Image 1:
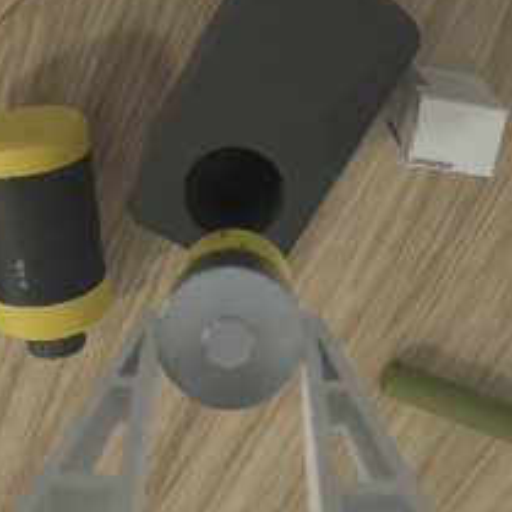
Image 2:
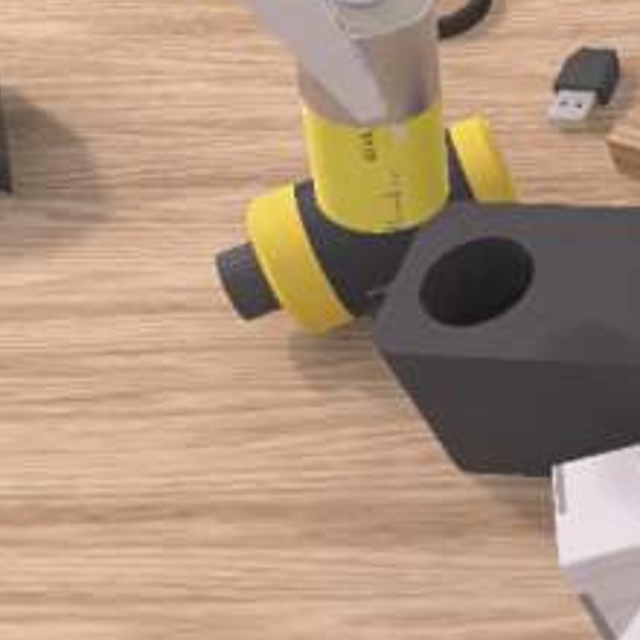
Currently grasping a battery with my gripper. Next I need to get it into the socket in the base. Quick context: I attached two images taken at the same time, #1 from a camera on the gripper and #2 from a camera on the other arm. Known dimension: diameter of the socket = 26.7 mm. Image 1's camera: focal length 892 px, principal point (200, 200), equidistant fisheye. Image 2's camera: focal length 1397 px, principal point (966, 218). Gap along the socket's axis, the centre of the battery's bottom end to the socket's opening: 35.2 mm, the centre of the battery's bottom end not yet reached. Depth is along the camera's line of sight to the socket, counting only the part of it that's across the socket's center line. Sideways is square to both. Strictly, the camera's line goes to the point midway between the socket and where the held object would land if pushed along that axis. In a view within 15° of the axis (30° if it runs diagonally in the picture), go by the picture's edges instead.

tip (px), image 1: (234, 284)
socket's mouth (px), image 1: (233, 194)
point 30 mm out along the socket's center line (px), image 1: (232, 243)
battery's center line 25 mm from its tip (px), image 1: (232, 309)
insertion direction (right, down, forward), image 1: [0.04, -0.38, 0.92]
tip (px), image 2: (383, 191)
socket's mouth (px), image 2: (477, 280)
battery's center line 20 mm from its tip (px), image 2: (375, 117)
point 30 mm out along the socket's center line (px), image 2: (430, 194)
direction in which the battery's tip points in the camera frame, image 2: [-0.19, 0.73, 0.66]
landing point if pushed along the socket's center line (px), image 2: (443, 293)
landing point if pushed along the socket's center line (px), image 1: (235, 222)
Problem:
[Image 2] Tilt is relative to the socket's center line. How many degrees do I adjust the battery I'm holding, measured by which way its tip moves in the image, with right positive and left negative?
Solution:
16°
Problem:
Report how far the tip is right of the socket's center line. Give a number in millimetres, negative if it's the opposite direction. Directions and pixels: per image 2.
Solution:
-7.9
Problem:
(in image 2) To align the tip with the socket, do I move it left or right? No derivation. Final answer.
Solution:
right
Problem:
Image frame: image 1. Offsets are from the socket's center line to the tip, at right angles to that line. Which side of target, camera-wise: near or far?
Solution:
Far.
